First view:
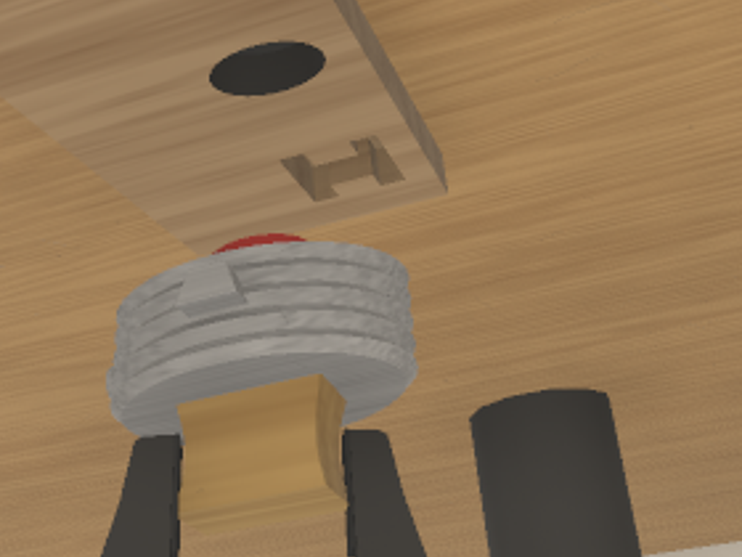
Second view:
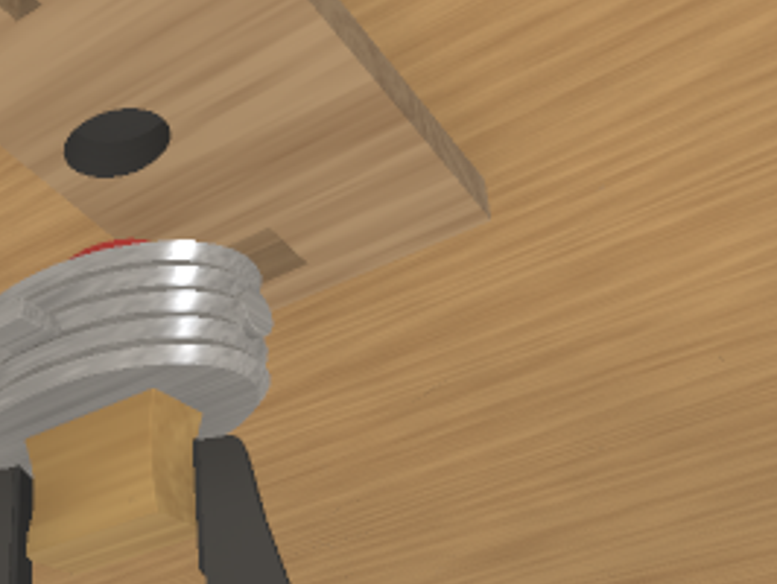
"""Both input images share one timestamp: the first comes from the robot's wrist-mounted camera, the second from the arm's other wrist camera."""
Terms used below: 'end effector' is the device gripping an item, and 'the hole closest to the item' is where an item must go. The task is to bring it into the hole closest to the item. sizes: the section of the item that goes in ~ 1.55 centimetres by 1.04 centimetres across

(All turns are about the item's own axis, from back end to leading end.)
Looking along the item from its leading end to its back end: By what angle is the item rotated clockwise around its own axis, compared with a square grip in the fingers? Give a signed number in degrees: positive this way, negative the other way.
24
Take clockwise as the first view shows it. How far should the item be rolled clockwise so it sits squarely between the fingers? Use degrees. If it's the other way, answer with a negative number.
24
